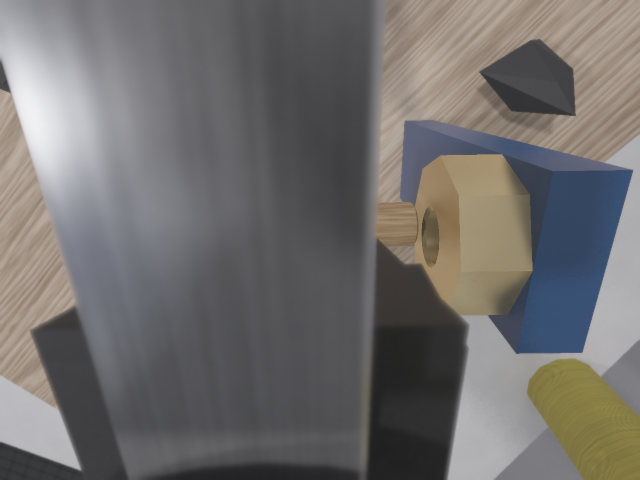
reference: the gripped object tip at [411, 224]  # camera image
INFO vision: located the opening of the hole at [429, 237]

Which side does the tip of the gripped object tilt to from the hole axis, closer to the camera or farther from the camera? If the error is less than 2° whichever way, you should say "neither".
Farther
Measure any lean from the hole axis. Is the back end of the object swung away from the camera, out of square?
No
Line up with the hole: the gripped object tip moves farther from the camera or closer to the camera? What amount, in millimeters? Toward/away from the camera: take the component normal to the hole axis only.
Closer, 12.7 mm
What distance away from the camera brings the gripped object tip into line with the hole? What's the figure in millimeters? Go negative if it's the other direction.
-12.7
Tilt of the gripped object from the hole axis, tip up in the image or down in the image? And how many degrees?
Up, 1°
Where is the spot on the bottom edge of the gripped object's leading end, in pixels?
[412, 244]
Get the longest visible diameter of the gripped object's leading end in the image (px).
41 px
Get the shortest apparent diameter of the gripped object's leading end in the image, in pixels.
13 px
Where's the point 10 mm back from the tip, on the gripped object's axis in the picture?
[386, 225]
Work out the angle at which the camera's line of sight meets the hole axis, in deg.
74°
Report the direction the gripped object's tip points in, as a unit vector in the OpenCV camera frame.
[1.00, -0.03, 0.08]
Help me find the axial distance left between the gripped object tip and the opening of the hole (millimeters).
3.4 mm
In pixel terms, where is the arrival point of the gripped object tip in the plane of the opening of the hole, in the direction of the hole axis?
[420, 224]
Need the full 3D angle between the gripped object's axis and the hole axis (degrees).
5°
